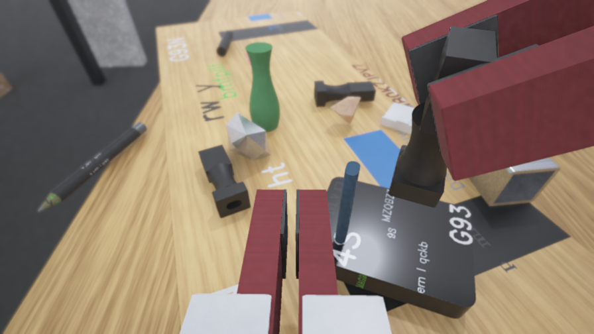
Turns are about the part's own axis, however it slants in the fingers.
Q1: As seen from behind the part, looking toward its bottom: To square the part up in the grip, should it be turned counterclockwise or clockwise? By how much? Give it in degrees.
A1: counterclockwise, 20°
